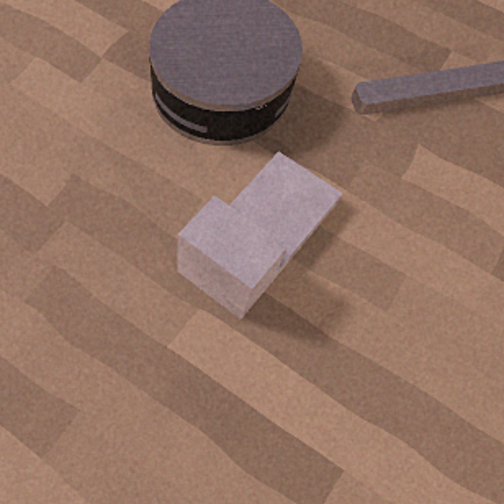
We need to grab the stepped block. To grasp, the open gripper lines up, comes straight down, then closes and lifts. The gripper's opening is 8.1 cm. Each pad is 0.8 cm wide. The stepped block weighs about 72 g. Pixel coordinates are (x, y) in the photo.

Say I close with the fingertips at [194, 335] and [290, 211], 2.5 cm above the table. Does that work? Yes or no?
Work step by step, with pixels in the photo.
Way in: clear.
The fingers overlap it by 1.8 cm from their tips.
Width at the pads: 2.6 cm
Once gripped, the pads press on it head-on.
Weight: about 72 g
Center of mass: [247, 241], 2.2 cm horizontally from the middle of where it's gripped
The pads can hold that.
Answer: Yes
